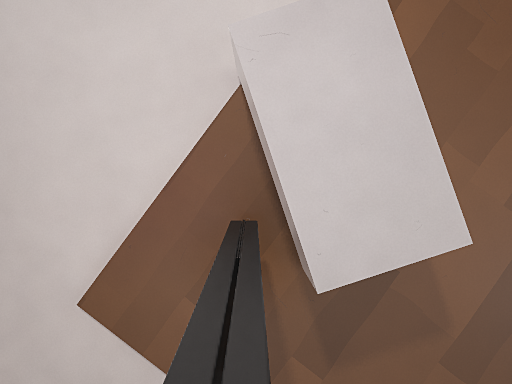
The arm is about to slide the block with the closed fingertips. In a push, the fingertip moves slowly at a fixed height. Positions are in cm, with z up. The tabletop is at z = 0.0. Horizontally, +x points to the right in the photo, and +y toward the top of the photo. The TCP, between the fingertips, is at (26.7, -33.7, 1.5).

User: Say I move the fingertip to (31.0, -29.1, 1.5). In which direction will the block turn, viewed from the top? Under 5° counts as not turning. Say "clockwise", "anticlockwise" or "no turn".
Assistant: no turn

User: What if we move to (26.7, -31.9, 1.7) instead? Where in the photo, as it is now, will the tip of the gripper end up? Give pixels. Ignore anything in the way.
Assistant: (244, 195)
